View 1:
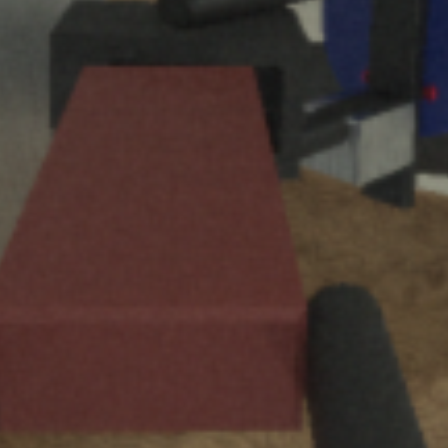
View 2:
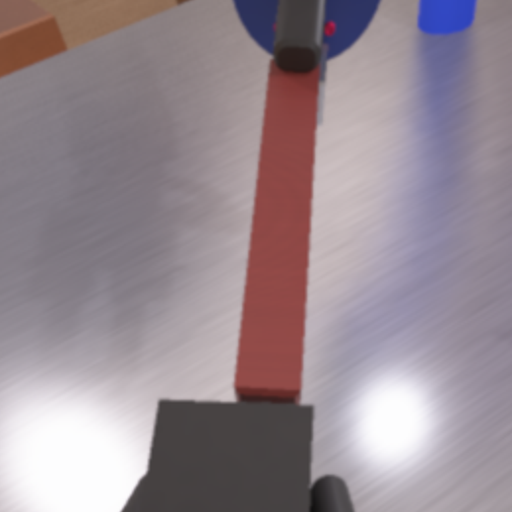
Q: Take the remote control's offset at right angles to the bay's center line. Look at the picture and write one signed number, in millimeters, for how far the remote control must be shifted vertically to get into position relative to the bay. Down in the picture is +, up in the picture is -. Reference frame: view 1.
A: +4.1 mm
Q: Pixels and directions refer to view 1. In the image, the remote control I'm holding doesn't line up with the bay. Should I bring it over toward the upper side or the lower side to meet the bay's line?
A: lower
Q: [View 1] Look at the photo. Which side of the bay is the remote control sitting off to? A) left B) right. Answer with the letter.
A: A
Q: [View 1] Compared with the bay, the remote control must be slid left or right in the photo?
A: Right
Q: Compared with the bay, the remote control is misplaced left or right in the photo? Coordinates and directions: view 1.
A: Left
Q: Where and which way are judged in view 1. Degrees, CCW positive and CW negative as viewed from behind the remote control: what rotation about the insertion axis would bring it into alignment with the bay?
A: -2°
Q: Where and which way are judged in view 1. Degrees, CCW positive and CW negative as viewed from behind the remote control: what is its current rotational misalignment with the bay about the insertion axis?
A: 2°
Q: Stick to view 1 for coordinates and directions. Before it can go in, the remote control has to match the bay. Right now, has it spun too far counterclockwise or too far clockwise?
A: counterclockwise
